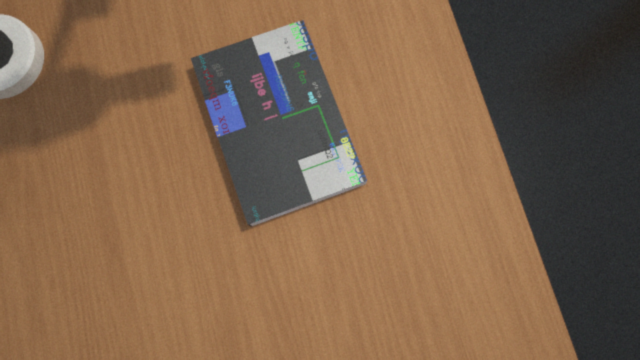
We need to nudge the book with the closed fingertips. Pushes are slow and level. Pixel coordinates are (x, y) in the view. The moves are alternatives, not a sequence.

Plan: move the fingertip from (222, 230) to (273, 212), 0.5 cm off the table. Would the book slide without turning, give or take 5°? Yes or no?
No

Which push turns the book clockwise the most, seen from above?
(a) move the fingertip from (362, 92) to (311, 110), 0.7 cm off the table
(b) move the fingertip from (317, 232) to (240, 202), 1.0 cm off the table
(b)

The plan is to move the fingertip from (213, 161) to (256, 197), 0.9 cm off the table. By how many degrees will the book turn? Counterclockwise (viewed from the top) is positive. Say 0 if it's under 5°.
13
